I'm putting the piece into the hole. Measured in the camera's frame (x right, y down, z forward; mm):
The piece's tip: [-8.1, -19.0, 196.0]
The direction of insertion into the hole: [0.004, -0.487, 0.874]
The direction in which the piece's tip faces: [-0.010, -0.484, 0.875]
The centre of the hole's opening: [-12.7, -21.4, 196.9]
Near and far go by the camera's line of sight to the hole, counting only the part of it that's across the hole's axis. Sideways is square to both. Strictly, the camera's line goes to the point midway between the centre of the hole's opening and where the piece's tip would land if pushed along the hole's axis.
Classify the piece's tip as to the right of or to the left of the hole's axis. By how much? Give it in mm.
4.8 mm right

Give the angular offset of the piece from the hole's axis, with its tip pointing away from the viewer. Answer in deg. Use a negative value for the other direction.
0

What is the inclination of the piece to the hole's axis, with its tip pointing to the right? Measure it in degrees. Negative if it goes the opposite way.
-1

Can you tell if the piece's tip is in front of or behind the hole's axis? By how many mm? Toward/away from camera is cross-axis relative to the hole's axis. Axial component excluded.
1.0 mm behind
